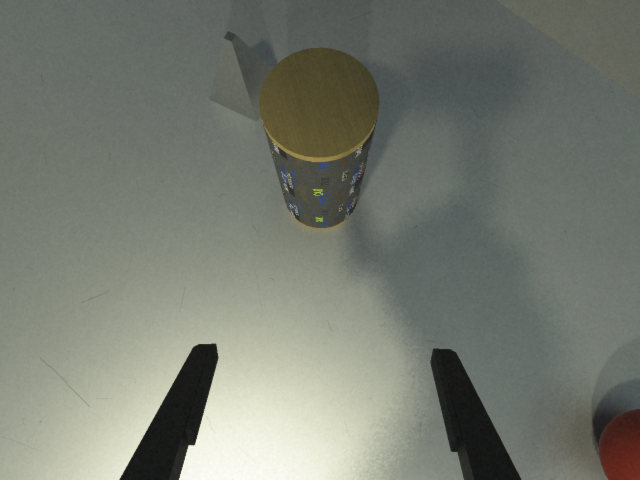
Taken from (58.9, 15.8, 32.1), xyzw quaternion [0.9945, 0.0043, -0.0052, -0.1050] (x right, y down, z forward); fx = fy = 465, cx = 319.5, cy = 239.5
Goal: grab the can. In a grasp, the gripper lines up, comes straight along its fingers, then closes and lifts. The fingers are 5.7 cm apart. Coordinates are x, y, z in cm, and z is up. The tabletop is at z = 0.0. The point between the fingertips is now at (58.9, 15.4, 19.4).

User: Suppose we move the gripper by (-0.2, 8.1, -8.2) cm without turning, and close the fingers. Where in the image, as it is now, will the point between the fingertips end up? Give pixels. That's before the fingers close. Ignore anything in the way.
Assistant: (320, 172)

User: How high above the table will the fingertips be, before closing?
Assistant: 11.2 cm

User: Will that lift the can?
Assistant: No.

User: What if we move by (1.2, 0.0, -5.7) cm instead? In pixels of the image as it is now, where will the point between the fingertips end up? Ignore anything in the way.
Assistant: (355, 348)

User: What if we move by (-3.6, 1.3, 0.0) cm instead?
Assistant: (192, 301)

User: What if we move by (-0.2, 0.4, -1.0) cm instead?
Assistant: (316, 338)

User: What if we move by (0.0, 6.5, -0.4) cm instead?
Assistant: (325, 133)
